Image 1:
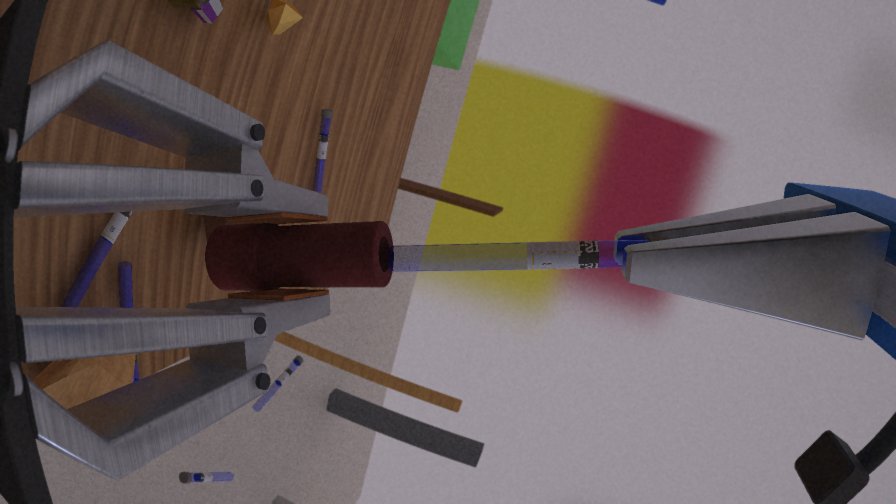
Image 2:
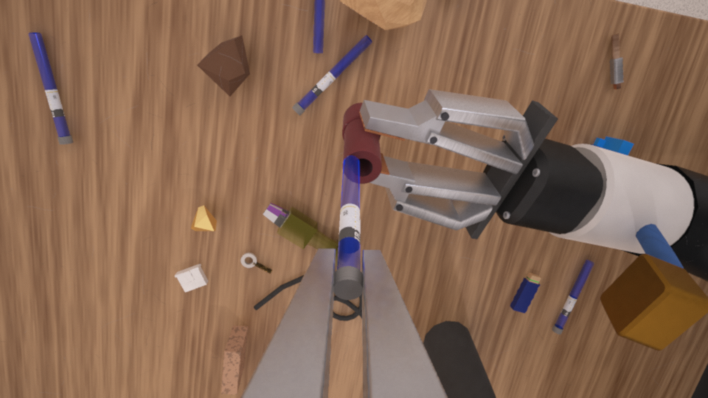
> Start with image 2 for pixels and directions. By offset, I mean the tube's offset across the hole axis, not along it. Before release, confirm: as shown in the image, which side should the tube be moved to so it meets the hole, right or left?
Right

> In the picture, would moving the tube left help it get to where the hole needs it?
No

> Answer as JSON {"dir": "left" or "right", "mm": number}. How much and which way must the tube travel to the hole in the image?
{"dir": "right", "mm": 5.7}

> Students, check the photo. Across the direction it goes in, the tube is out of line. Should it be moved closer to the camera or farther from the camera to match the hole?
Farther

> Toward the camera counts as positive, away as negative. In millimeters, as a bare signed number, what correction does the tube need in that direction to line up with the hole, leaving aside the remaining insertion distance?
-3.6

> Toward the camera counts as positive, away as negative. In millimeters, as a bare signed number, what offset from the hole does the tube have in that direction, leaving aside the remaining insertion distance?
3.6
